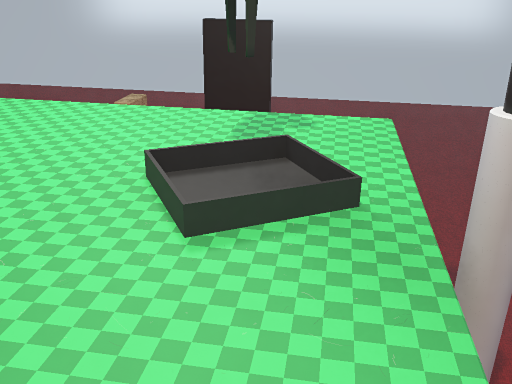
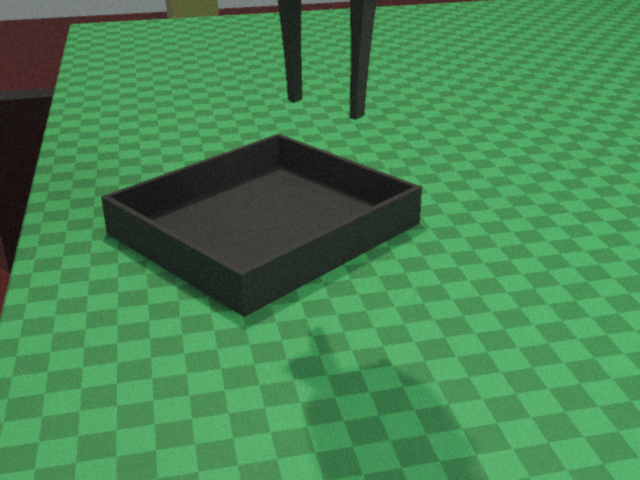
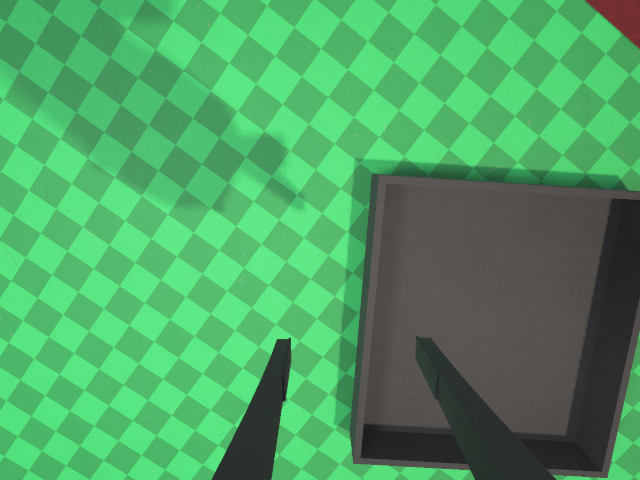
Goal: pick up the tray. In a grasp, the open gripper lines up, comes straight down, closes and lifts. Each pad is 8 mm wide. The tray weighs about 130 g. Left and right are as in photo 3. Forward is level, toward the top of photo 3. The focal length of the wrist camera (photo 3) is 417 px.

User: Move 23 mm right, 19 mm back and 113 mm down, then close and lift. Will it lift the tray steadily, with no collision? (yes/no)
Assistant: yes

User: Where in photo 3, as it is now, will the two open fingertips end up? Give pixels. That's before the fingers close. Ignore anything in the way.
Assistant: (342, 294) and (410, 293)

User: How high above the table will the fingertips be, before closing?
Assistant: 7 mm

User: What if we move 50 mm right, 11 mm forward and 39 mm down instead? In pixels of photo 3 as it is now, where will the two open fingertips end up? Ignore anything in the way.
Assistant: (418, 282) and (516, 280)
